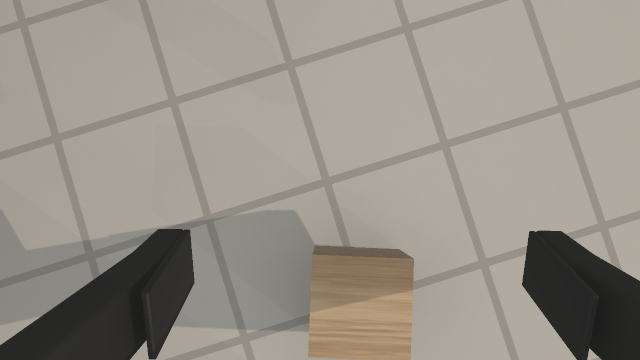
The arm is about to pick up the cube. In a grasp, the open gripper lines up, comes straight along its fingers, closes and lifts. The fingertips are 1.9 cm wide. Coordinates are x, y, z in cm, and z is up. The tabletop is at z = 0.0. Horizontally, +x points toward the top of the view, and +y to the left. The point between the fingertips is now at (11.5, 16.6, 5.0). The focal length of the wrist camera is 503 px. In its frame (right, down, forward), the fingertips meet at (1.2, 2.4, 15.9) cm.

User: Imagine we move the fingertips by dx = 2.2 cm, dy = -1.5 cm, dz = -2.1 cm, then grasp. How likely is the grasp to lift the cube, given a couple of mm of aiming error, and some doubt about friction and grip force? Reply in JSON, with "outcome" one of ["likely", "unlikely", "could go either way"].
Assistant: {"outcome": "unlikely"}

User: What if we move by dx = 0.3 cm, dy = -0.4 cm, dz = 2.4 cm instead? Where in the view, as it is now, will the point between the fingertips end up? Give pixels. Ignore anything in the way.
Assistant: (378, 256)

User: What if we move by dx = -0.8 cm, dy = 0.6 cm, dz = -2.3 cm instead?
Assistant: (338, 271)

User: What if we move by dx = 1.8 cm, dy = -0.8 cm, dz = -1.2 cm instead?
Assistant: (377, 201)

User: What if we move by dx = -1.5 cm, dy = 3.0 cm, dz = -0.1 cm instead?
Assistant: (262, 304)

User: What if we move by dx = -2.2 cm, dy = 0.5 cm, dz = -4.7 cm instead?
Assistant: (339, 299)

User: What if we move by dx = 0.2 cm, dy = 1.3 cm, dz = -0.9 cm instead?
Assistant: (316, 249)
